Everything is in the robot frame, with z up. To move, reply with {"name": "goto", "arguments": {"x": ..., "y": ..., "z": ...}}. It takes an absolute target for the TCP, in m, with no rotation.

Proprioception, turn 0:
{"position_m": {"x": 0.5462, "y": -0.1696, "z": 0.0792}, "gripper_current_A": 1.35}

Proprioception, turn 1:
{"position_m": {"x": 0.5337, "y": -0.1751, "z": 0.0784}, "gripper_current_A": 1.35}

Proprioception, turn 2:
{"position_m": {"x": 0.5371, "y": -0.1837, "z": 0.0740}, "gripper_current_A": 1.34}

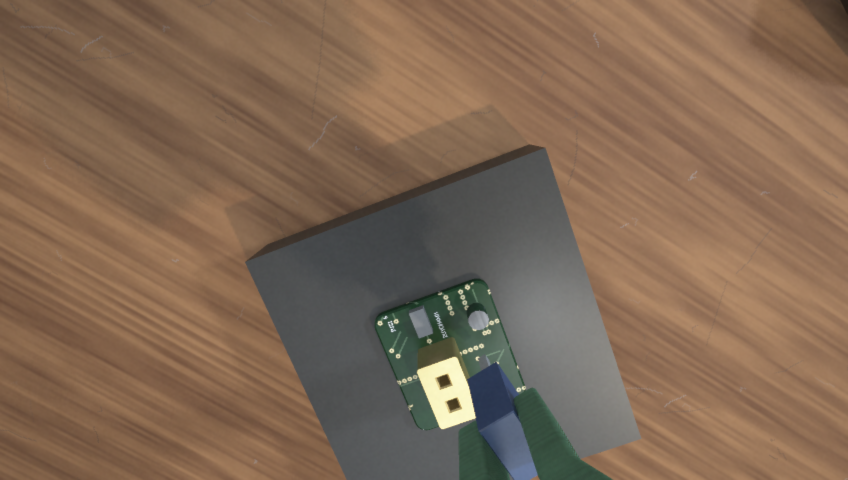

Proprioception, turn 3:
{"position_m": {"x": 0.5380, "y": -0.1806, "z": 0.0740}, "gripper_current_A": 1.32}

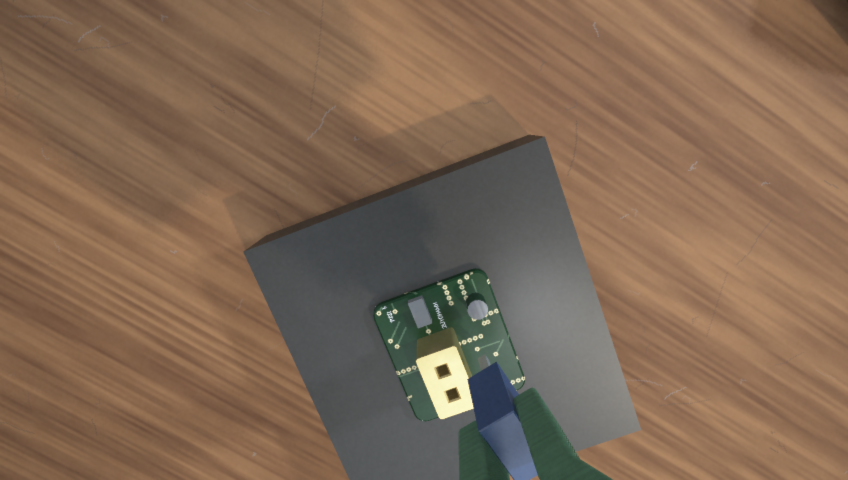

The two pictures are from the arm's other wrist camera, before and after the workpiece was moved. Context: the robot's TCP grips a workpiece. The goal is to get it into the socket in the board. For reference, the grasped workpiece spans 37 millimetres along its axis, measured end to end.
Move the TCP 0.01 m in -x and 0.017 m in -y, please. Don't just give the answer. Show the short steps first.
Now at {"x": 0.5380, "y": -0.1806, "z": 0.0740}
Move by {"x": -0.0100, "y": -0.0170, "z": 0.0000}
x: 0.5380 - 0.0100 = 0.5280
y: -0.1806 - 0.0170 = -0.1976
z: 0.0740 + 0.0000 = 0.0740
=> {"name": "goto", "arguments": {"x": 0.5280, "y": -0.1976, "z": 0.0740}}

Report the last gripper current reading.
1.32 A

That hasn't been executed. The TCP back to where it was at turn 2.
{"name": "goto", "arguments": {"x": 0.5371, "y": -0.1837, "z": 0.0740}}
